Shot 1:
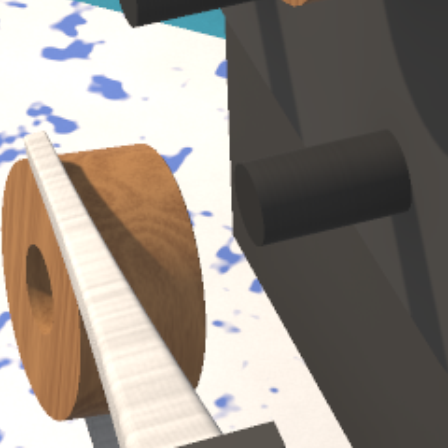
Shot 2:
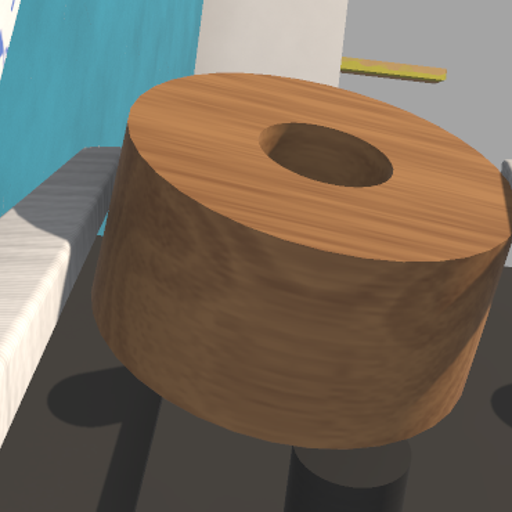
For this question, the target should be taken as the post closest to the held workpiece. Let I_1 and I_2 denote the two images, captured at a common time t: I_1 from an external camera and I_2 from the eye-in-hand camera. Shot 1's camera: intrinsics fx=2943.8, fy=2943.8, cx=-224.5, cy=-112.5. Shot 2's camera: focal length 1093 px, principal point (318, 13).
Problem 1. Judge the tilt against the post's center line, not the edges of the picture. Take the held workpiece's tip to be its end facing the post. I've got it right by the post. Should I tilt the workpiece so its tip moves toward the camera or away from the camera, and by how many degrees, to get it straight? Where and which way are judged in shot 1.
Tip toward the camera, 5°
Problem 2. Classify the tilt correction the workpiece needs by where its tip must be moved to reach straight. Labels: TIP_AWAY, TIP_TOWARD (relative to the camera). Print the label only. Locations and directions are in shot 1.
TIP_TOWARD
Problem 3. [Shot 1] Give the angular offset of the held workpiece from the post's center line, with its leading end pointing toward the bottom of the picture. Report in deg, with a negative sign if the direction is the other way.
+5
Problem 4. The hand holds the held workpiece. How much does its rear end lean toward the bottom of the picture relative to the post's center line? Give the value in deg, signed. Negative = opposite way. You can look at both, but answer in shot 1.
-5
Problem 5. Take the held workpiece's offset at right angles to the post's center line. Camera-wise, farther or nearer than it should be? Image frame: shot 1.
Farther
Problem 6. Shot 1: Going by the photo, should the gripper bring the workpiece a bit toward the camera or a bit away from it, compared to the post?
A bit toward the camera, 7.1 mm.
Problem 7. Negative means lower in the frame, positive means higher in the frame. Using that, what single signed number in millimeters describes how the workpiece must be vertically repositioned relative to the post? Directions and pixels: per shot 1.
+7.8 mm
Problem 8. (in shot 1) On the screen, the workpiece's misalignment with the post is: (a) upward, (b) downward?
(b) downward
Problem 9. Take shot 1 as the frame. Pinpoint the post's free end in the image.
(249, 204)
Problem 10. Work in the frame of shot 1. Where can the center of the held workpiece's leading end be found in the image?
(160, 272)
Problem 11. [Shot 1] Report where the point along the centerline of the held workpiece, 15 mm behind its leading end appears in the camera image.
(77, 284)
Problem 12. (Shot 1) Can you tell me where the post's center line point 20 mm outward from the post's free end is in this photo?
(137, 230)
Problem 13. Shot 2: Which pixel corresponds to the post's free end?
(352, 446)
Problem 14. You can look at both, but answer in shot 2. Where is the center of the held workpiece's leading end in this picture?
(281, 319)
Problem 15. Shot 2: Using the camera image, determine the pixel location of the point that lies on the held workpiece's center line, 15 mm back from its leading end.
(311, 206)
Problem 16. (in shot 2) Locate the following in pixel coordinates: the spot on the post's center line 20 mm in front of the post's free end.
(373, 301)
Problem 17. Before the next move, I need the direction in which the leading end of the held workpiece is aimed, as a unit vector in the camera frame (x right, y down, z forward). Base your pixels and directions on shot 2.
[-0.24, 0.93, 0.28]
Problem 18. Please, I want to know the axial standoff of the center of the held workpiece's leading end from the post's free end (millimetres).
16.3
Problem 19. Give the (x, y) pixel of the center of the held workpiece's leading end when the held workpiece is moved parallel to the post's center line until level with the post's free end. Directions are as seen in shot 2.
(266, 436)
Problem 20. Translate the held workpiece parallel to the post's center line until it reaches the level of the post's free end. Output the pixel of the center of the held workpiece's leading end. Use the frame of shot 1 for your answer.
(250, 251)
